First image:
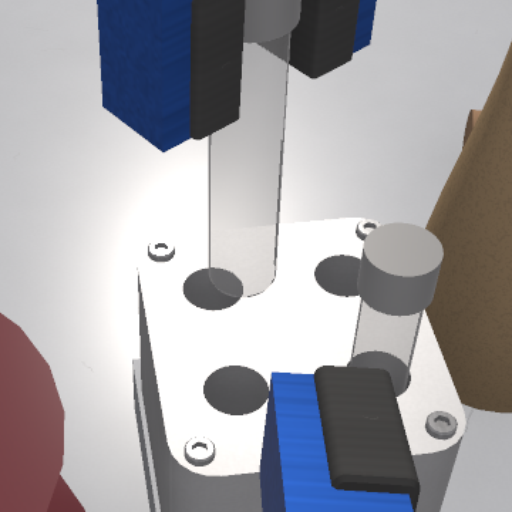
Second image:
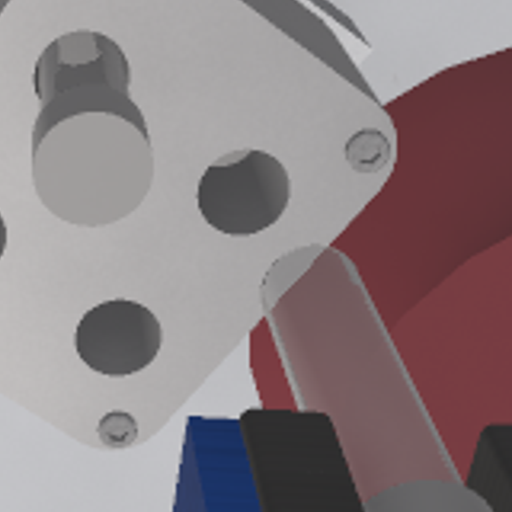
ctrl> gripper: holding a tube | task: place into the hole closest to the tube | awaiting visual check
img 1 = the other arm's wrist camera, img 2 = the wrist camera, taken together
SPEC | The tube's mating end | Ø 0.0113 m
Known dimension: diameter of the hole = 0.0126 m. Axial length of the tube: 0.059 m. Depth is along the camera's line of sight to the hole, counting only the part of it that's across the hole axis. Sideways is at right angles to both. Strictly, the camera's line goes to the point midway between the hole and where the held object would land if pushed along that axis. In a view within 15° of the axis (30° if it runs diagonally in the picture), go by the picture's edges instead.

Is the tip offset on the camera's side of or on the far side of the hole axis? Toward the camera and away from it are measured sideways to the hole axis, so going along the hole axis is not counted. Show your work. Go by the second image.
The second image: tip at (308,286), hole at (243,193)
The first image: tip at (242,276), hole at (236,389)
Let g be the gap along the axis, d the offset away from the second image's camera, and s the offset to the right in the second image
s ≈ 3.4 mm
In the second image it looks 12.7 mm out along the axis: 0.4 g + 0.91 d - 0.02 s = 12.7
In the first image it looks 19.2 mm out along the axis: 0.65 g + 0.24 d - 0.72 s = 19.2
Solving: g = 33.6 mm, d = -0.7 mm
Answer: Camera's side
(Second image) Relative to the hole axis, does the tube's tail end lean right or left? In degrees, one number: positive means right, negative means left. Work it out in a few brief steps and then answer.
Tip at (308,286)
30 mm back along its center line: (366,423)
If it were straight, that would be at (361,420)
The difference has a component of 3.2 px right
At about 10.55 px/mm, that's 3.2 / 10.55 = 0.3 mm
Its tail end leans asin(0.3 / 30) = 1° that way, so its tip points left
Answer: 1
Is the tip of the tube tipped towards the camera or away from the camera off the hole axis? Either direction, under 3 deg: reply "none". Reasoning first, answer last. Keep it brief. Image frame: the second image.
If it were straight, the tube would be seen about 28° from end-on
It's seen about 29° from end-on
Its tail end leans 29 - 28 = 1° away from the camera, so its tip points towards the camera
Answer: none
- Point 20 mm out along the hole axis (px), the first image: (240,317)
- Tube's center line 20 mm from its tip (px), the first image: (244,183)
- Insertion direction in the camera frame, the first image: [0.02, 0.65, 0.76]
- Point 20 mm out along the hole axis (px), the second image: (265,254)
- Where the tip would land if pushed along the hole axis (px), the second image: (265,177)
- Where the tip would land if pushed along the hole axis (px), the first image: (234,403)
